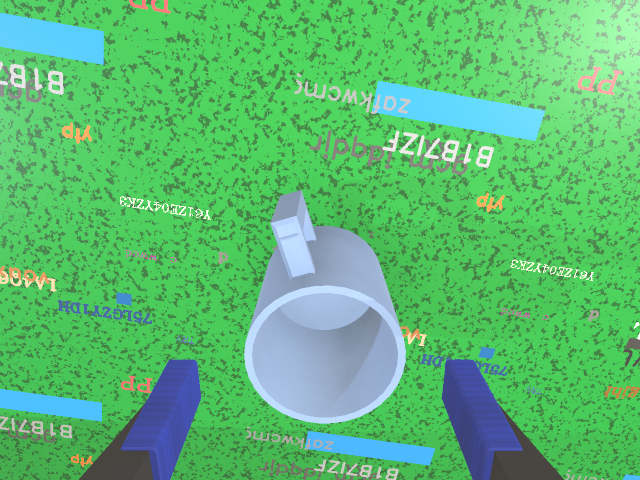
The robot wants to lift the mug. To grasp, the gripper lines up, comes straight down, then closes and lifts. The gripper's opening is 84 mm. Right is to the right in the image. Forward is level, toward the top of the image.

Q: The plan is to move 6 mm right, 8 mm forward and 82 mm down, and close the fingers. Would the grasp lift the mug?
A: Yes

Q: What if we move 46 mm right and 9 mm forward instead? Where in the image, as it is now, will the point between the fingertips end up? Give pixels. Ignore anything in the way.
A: (457, 358)

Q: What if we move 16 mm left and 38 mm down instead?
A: (282, 323)

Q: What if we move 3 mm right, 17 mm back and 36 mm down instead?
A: (328, 360)

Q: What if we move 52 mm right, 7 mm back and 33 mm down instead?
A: (446, 344)

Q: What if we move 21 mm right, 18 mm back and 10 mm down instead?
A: (375, 403)

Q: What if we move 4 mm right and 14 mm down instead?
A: (332, 356)

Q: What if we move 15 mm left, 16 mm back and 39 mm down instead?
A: (286, 353)
